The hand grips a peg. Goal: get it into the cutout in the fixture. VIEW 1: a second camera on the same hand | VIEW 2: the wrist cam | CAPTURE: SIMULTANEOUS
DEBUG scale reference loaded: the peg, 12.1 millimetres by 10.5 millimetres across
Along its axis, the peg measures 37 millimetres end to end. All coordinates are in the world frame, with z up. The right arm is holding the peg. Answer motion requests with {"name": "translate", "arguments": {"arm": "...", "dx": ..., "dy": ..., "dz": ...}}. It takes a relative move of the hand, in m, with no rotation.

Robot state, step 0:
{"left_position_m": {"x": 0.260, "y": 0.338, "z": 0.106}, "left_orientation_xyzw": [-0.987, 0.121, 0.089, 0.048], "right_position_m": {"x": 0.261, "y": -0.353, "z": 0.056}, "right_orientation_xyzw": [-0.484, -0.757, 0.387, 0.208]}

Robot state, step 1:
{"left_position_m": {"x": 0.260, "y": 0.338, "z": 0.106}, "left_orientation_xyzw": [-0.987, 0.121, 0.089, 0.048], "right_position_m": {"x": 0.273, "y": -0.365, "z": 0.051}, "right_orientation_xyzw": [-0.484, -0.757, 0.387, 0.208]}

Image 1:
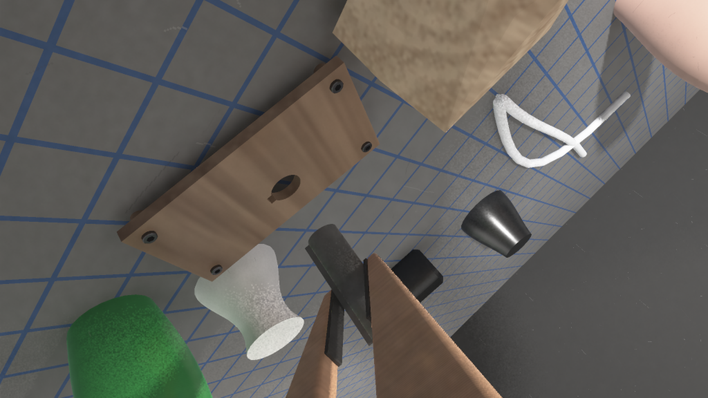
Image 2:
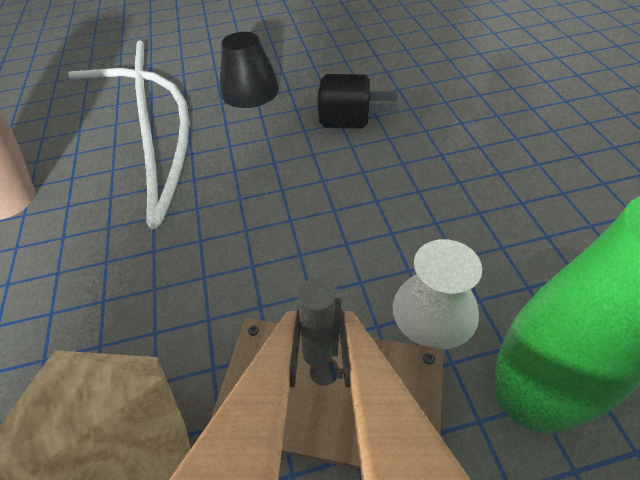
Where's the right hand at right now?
{"x": 0.273, "y": -0.365, "z": 0.051}
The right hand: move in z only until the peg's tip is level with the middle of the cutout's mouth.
{"name": "translate", "arguments": {"arm": "right", "dx": 0.000, "dy": 0.000, "dz": -0.026}}
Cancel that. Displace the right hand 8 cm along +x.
{"name": "translate", "arguments": {"arm": "right", "dx": 0.080, "dy": 0.000, "dz": 0.000}}
